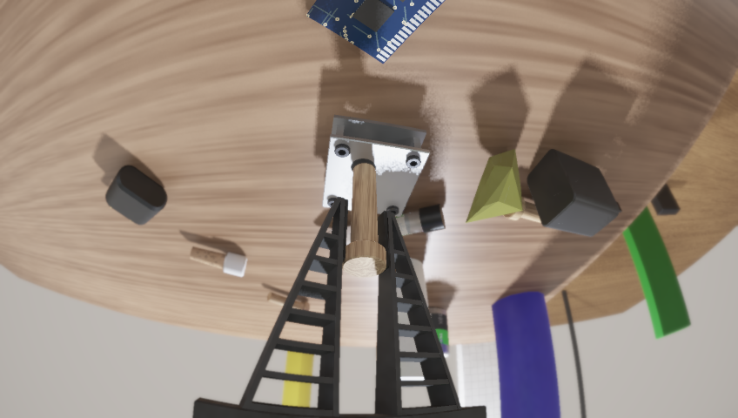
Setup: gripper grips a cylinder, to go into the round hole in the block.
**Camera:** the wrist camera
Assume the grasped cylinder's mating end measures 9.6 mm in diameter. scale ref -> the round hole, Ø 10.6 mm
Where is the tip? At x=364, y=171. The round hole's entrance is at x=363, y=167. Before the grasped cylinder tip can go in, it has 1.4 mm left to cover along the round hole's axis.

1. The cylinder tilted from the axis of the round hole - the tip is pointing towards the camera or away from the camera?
away
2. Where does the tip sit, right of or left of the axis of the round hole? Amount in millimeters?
right, 0.5 mm
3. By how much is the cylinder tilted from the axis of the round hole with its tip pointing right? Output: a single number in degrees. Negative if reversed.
-2
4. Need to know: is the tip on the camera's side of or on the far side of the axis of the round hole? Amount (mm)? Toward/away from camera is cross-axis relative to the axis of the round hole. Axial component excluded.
far side, 1.0 mm
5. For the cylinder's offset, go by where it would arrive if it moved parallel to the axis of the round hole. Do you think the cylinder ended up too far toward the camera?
No
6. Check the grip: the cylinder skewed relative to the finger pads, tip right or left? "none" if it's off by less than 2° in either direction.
none
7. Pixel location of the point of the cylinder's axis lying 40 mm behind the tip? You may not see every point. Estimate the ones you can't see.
x=364, y=253
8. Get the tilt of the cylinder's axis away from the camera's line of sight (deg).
43°
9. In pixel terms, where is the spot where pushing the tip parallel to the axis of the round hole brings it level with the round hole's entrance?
x=364, y=169
